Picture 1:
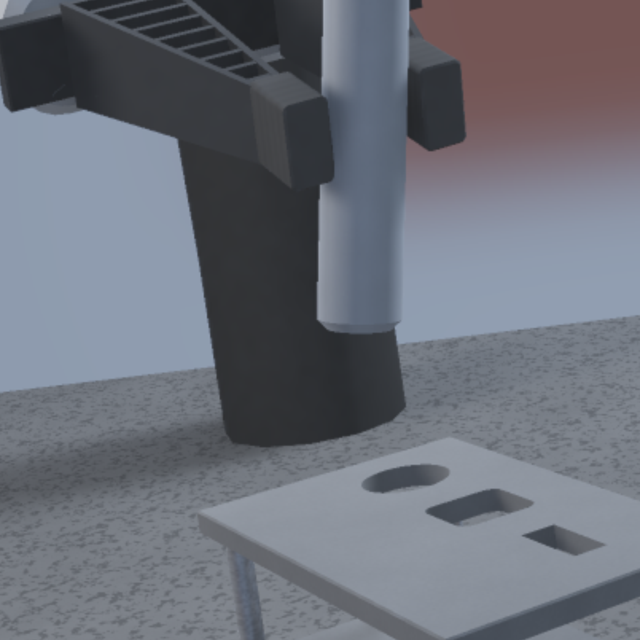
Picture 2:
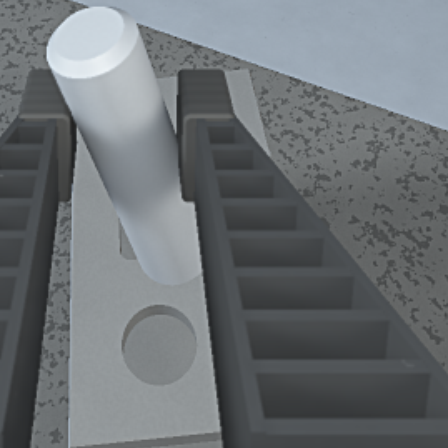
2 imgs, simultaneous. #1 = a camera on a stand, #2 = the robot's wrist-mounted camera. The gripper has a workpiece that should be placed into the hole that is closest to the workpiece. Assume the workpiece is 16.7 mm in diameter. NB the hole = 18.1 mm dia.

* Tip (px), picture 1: (359, 328)
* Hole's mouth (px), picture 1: (405, 478)
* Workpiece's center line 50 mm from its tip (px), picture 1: (364, 75)
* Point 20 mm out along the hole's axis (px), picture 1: (392, 382)
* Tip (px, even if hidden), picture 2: (177, 251)
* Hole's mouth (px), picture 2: (159, 343)
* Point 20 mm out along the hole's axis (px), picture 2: (152, 297)
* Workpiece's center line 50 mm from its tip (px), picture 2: (115, 99)
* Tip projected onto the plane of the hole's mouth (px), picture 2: (185, 330)
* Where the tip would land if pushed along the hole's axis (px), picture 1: (381, 489)

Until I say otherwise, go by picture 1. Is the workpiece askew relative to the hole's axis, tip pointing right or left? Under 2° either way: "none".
Left

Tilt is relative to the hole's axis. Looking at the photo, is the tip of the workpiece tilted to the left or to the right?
To the left.

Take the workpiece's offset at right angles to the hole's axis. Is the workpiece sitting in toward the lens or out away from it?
in

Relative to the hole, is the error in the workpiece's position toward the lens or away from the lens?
Toward the lens

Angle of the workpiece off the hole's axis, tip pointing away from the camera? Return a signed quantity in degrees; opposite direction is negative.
-4
